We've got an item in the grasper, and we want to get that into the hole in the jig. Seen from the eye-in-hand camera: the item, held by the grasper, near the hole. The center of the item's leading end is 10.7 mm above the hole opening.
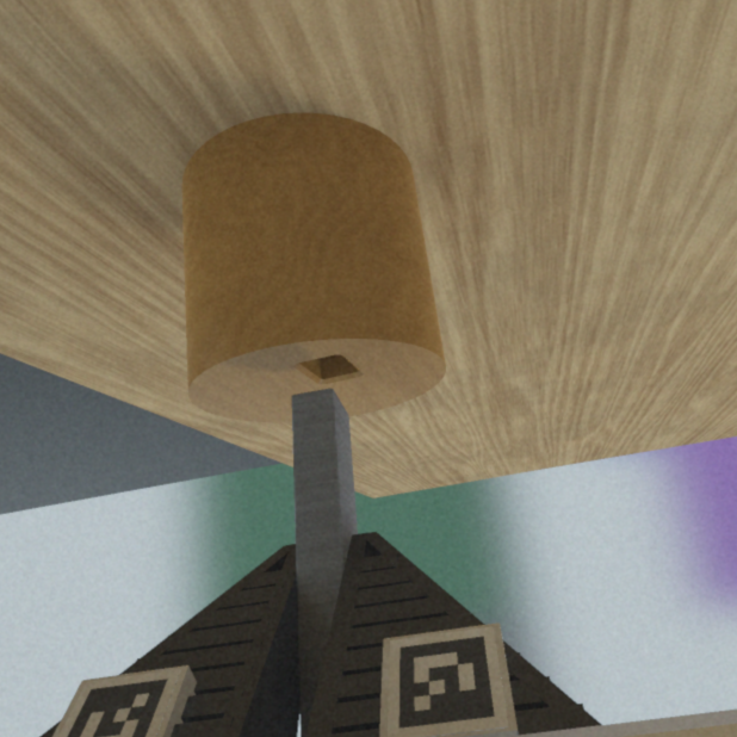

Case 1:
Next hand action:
Tilt the item's tail end 2° to the right and 10° away from the viewer, pivoting on its tip. Twist it 7° anticlockwise, as seen from its tail end. Shift the item 2.8 mm to the right and 6.9 mm away from the viewer. Then slide it straight in.

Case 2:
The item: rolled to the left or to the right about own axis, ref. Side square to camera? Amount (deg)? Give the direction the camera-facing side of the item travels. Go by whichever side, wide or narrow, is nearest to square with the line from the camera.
14° left
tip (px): (321, 405)
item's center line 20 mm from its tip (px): (325, 490)
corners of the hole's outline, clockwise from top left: (296, 365), (338, 355), (360, 375), (322, 383)
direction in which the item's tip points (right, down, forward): [-0.11, -0.87, 0.48]
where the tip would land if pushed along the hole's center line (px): (317, 362)
